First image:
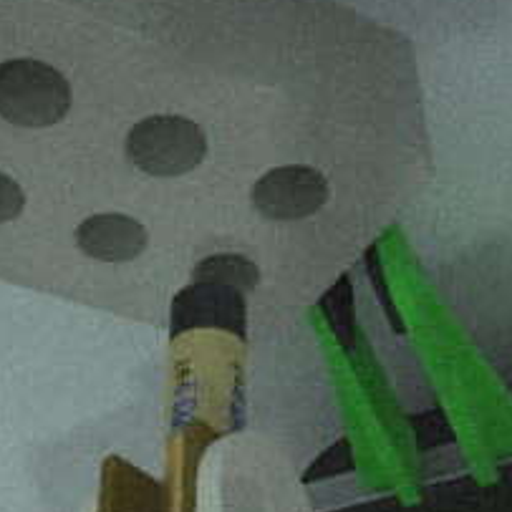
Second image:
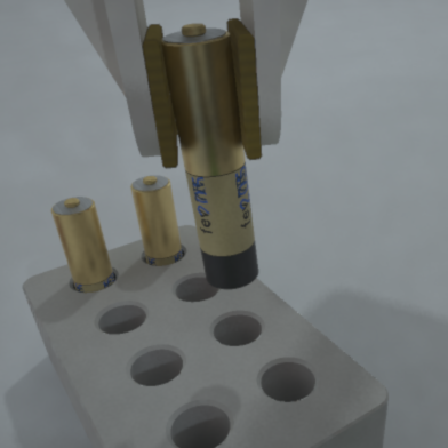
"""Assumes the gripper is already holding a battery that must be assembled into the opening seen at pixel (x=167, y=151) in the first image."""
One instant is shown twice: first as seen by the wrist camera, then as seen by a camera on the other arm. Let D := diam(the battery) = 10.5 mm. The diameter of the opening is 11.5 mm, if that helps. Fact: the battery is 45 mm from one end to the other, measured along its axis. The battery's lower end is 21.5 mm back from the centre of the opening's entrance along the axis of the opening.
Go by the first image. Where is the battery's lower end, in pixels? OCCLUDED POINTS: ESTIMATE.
[208, 303]
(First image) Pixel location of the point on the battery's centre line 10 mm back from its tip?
[206, 363]
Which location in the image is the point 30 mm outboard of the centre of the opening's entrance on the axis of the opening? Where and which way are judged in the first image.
[164, 318]
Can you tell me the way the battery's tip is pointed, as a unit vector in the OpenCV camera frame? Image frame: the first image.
[0.05, -0.89, 0.45]
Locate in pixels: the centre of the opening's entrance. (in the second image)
[237, 327]
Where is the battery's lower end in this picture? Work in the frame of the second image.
[232, 275]
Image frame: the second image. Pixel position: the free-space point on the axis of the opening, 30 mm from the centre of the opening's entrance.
[225, 214]
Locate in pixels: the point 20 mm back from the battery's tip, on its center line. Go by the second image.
[217, 182]
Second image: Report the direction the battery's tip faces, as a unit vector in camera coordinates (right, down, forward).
[0.08, 0.81, 0.59]
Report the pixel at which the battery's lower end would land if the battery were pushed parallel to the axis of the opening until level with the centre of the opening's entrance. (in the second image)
[241, 355]
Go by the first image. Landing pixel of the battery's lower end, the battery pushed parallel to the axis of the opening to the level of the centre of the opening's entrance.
[207, 190]
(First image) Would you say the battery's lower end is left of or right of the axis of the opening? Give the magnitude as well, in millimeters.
5.9 mm right
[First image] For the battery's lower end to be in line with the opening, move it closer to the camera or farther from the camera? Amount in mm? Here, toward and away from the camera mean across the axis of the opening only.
7.6 mm closer
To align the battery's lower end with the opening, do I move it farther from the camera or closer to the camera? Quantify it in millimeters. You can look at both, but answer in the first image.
7.6 mm closer
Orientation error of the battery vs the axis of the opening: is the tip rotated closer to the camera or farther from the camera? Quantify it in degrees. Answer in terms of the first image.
2° closer
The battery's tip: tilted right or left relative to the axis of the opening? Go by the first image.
right
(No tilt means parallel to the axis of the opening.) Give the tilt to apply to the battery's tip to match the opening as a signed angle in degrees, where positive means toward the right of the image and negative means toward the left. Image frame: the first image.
-2°
